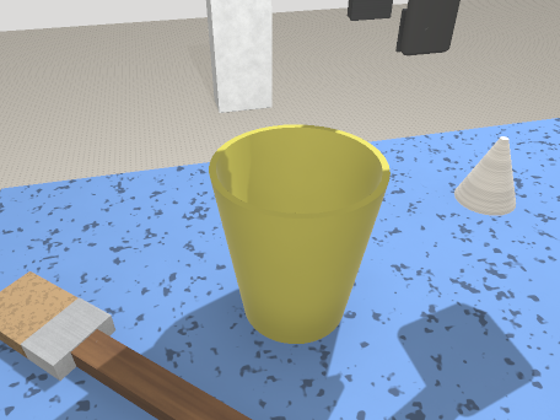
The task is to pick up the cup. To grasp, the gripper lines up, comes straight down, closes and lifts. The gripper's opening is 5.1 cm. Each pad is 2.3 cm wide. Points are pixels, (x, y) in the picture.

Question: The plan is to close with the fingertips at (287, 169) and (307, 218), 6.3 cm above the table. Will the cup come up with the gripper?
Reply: Yes.
